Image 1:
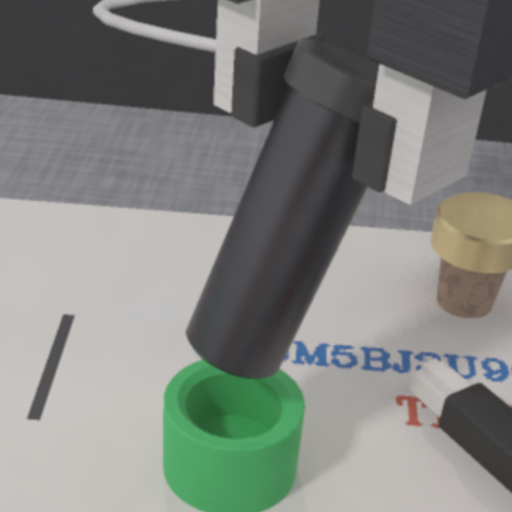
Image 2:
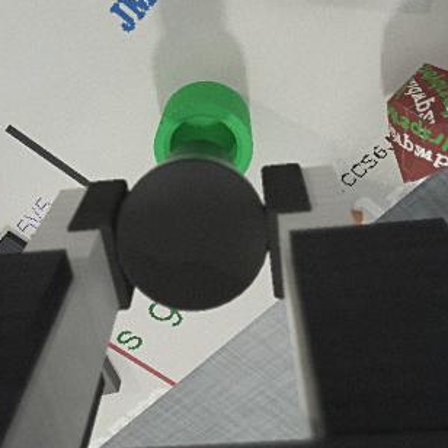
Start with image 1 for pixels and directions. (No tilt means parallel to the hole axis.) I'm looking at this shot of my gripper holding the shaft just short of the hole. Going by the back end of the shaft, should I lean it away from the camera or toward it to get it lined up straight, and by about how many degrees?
Toward the camera, 12°
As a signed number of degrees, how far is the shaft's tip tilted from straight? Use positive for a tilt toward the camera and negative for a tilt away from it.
+12°
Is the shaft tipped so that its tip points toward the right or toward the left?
Its tip points toward the left.
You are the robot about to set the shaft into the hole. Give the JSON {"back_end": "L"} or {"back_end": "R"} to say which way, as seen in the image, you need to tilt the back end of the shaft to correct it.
{"back_end": "L"}
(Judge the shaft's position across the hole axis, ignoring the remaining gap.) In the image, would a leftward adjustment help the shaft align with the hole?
No
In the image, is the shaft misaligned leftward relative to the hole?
Yes
